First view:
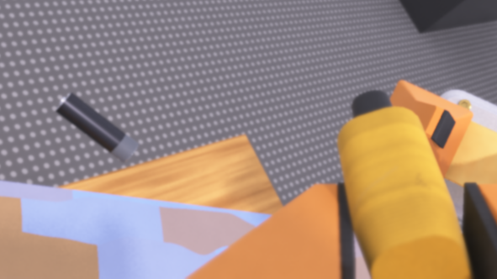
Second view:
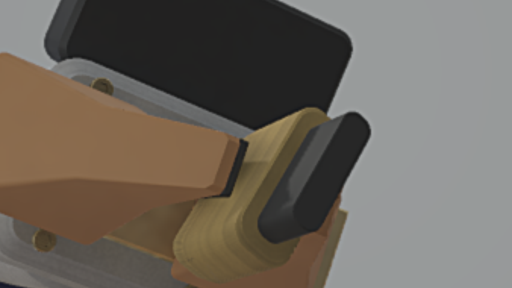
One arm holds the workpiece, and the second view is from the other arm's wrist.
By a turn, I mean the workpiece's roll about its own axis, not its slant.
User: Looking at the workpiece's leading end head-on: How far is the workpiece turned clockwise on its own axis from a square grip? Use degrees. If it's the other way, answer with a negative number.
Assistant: +17
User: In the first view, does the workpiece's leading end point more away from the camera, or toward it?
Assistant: away
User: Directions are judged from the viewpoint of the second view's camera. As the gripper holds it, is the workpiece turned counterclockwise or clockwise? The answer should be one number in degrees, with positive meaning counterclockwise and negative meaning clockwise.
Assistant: -17
